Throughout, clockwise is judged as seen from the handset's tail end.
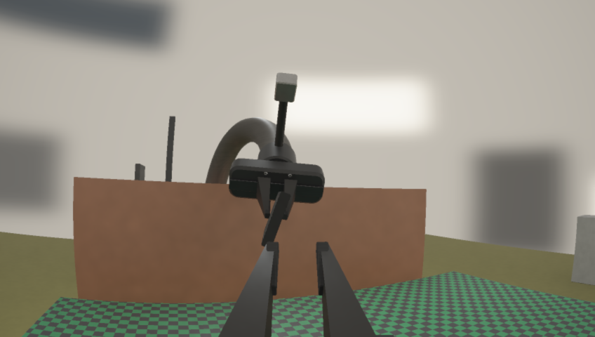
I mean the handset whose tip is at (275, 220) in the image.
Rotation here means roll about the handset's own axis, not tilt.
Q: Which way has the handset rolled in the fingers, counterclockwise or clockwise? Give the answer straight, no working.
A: counterclockwise
